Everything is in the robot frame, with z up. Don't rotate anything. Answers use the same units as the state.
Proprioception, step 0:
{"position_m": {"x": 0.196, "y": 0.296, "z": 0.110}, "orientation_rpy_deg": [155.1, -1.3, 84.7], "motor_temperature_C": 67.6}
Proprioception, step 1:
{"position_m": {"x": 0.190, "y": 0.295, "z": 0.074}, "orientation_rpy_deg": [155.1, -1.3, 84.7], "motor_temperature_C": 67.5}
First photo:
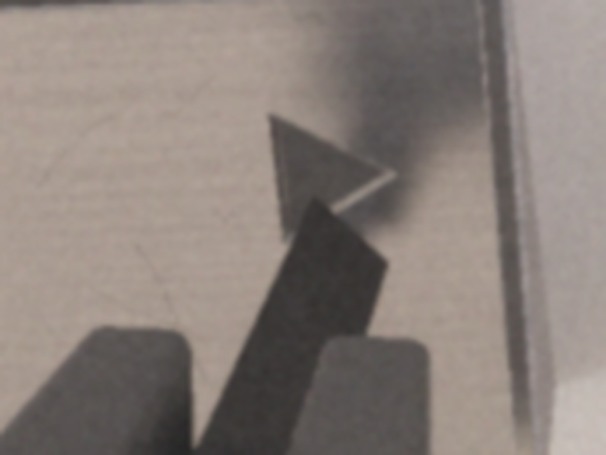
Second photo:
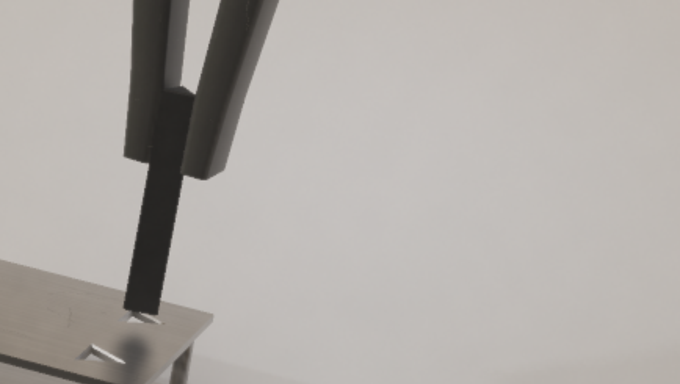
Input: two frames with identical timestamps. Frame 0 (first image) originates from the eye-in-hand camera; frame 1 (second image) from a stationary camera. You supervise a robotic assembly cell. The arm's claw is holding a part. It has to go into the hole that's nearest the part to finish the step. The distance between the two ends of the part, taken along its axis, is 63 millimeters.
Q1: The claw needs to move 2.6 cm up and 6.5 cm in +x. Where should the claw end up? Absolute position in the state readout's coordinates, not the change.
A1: {"x": 0.255, "y": 0.295, "z": 0.100}
